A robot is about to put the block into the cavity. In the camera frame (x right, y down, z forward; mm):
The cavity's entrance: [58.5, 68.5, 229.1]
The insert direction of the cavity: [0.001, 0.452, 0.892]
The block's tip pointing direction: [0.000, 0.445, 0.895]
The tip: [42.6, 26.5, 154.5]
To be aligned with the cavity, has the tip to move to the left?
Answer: No
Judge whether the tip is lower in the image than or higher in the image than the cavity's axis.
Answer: Higher
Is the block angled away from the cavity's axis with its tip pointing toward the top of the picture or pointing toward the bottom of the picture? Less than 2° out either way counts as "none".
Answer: none
